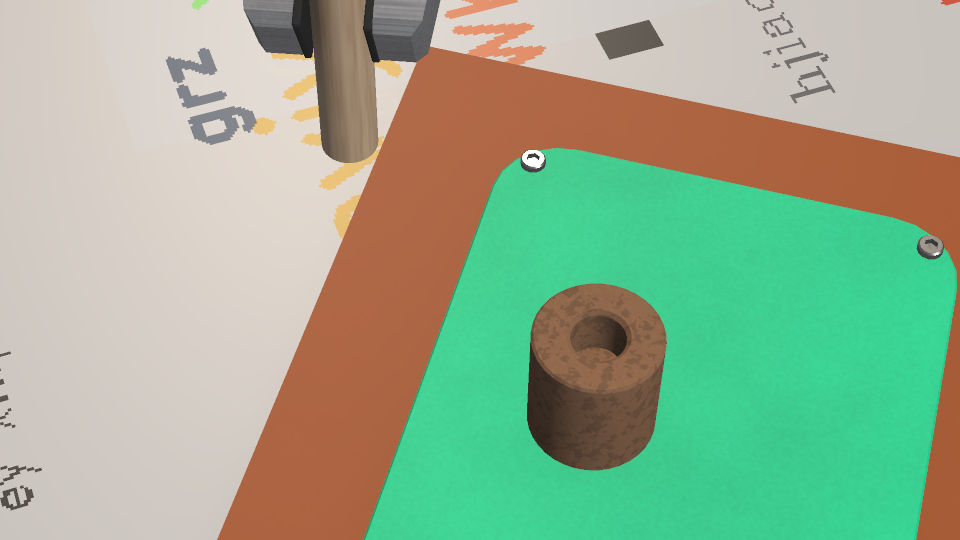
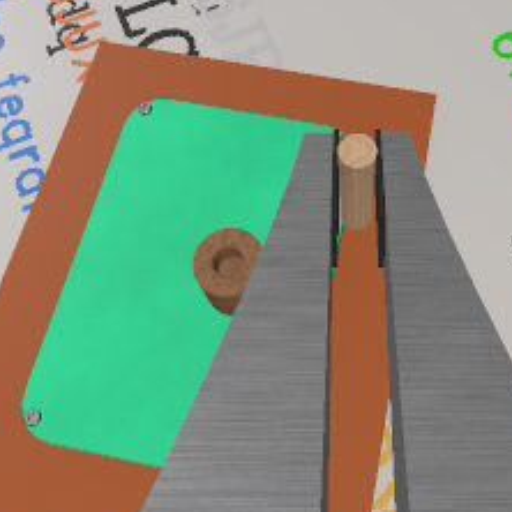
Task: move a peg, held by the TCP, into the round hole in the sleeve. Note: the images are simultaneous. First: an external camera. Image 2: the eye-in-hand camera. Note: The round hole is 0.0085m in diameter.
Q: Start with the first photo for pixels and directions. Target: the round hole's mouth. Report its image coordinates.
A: x=598, y=335
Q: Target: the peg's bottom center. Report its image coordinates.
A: x=349, y=141
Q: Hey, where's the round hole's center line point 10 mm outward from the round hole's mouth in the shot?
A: x=602, y=295
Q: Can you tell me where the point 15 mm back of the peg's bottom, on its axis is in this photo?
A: x=344, y=63
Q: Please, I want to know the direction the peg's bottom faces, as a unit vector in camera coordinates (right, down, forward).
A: [-0.01, 0.61, 0.79]
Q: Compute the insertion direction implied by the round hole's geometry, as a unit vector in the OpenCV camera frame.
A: [-0.01, 0.61, 0.79]
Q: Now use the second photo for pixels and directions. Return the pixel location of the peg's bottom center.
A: x=356, y=214
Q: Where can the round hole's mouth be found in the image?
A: x=228, y=261
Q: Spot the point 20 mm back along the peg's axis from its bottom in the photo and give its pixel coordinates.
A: x=356, y=179
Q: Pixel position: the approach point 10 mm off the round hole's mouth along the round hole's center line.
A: x=223, y=249
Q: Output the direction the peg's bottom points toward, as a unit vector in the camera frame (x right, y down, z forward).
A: [0.01, 0.48, 0.88]
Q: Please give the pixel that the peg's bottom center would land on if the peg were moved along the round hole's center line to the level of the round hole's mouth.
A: x=355, y=265
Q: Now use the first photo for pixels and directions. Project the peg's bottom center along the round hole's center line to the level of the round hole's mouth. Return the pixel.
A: x=361, y=312
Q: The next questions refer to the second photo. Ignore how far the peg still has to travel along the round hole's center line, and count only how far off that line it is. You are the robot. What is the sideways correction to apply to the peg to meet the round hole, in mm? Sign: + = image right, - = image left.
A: -34.4 mm
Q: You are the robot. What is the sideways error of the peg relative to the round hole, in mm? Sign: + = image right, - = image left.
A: +34.4 mm
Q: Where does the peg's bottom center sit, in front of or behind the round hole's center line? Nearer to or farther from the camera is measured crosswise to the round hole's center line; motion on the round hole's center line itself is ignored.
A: In front
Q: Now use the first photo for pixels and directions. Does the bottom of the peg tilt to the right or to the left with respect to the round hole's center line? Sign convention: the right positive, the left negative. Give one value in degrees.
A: 0
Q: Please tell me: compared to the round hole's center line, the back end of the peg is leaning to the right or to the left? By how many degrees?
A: 0°
